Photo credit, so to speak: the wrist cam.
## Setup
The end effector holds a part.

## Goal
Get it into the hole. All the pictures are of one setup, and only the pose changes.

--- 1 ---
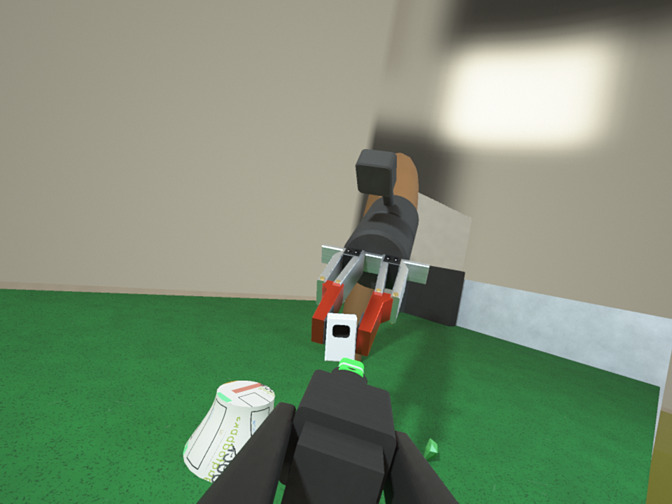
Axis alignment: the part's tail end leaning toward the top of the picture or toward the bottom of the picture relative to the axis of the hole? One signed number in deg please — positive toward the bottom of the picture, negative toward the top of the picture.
1
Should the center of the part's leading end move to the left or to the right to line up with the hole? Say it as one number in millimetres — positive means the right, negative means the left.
-4
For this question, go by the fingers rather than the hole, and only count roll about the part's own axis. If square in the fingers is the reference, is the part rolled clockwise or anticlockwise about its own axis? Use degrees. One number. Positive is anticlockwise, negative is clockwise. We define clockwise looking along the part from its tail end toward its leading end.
-1
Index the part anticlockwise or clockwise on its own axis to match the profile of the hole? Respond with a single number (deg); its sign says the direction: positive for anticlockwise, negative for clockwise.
12

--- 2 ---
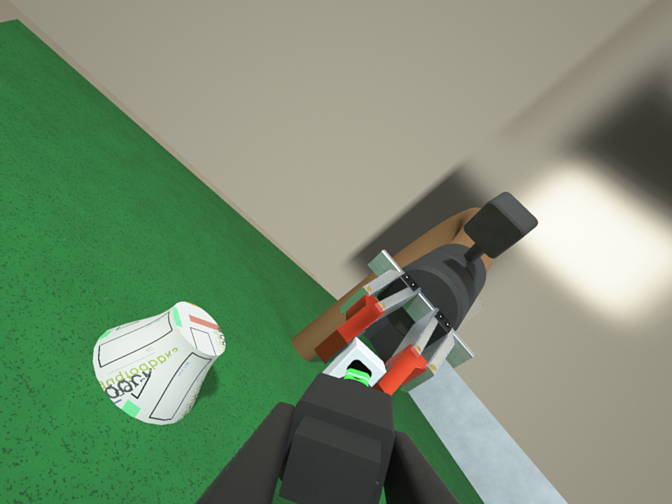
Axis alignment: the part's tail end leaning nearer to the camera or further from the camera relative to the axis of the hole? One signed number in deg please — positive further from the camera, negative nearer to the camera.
-7
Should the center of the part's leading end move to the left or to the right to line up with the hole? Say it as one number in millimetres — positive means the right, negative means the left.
2
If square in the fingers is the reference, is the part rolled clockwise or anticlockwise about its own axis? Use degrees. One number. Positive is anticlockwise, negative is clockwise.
0
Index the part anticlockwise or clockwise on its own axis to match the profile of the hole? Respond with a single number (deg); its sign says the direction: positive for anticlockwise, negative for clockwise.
-29

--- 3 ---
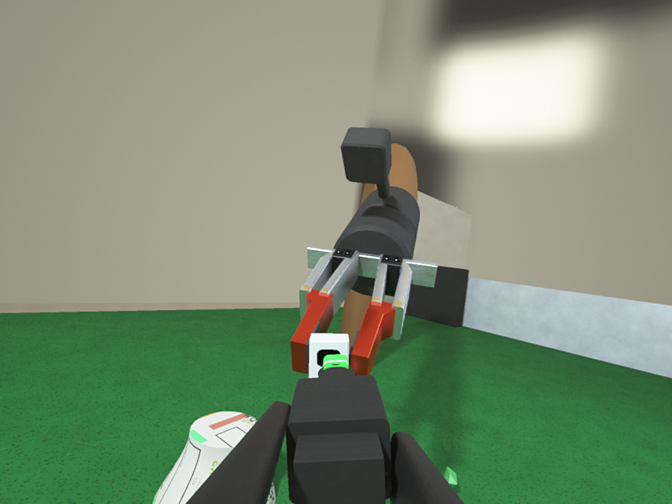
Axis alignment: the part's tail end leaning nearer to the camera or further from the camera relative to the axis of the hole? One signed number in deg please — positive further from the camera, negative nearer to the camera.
4
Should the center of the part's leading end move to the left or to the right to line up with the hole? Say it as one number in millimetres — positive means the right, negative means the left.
-4
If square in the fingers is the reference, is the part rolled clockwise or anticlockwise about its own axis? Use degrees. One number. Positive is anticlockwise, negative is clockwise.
17
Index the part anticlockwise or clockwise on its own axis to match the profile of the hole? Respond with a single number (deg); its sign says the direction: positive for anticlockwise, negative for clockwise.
-3

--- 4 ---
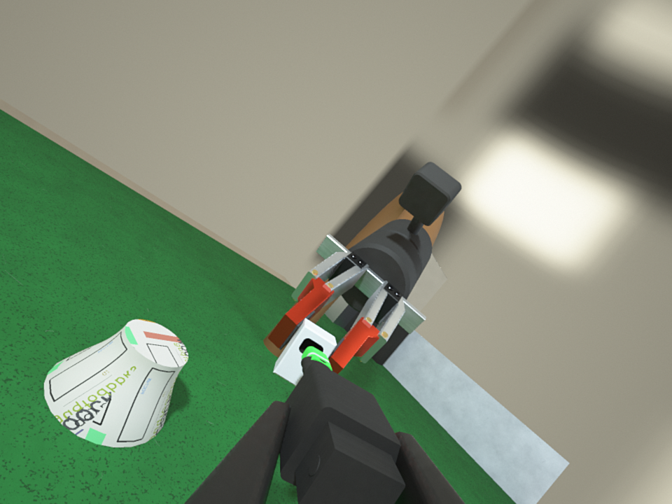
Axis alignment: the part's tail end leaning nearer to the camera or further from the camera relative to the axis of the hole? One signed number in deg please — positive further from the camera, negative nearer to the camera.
3
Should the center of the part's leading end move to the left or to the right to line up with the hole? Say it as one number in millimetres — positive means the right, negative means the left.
-1
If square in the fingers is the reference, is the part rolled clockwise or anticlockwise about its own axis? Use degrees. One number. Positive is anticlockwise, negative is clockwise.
-20
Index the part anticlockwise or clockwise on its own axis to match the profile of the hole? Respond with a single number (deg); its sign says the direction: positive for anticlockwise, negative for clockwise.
0

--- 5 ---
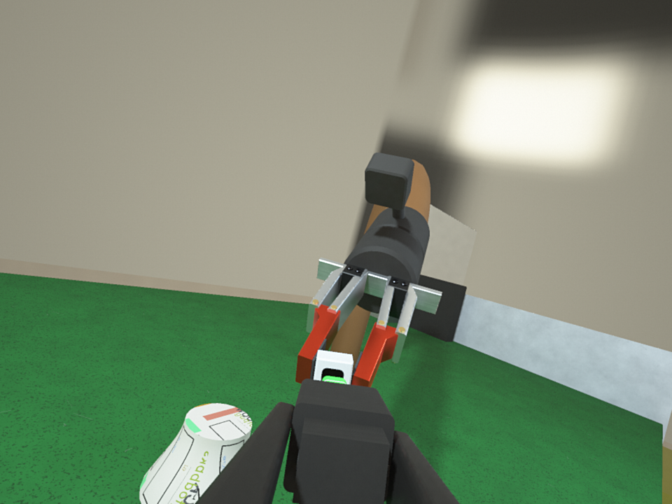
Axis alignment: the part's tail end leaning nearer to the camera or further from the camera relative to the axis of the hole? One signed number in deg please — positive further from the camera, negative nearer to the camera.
-8
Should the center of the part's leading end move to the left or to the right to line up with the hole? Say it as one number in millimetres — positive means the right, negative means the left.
-1
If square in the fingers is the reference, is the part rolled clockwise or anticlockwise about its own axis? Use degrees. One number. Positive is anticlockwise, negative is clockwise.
6
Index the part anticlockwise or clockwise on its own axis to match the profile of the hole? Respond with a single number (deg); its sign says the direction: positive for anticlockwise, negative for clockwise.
0

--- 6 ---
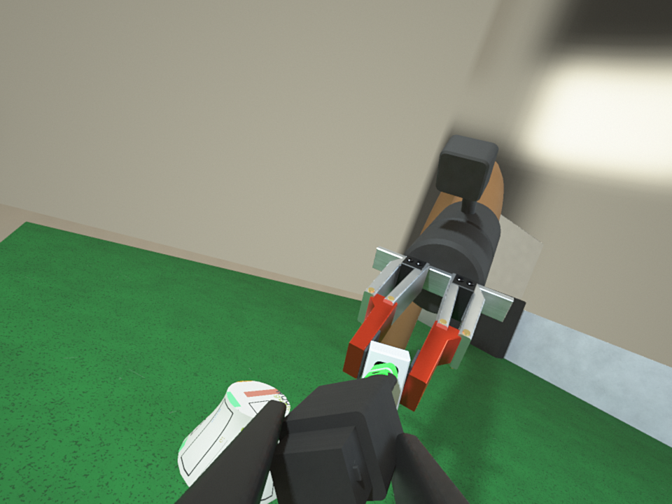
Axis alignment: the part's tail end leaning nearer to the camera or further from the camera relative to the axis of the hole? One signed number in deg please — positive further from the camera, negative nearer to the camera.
0
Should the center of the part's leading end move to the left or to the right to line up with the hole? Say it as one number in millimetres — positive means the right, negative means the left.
0
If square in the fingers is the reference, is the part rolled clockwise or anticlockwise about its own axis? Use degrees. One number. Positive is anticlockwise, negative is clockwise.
32
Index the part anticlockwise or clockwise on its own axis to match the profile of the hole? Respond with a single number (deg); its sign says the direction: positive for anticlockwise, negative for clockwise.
-31
